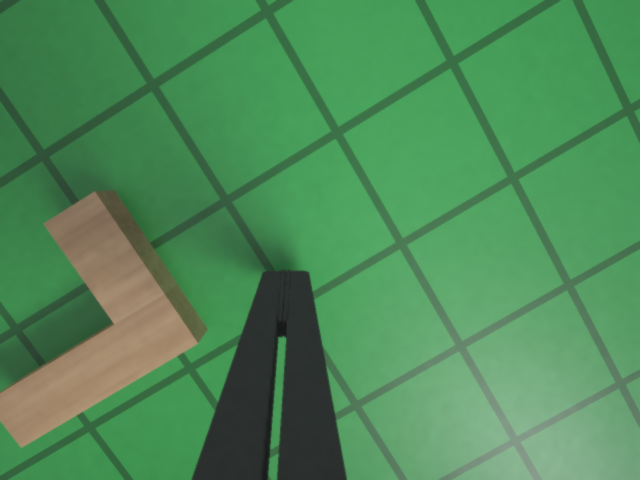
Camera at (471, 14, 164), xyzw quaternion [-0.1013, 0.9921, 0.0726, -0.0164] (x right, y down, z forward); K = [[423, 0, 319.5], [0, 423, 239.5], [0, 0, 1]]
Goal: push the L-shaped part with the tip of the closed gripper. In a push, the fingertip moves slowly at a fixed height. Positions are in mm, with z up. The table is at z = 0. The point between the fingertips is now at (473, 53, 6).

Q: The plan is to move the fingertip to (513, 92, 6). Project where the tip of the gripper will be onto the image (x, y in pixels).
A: (166, 353)

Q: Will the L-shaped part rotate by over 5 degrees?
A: Yes.

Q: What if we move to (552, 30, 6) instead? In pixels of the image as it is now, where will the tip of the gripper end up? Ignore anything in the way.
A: (85, 176)

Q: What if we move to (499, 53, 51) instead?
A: (183, 297)

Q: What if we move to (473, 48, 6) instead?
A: (289, 265)

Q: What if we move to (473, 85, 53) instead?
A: (254, 424)
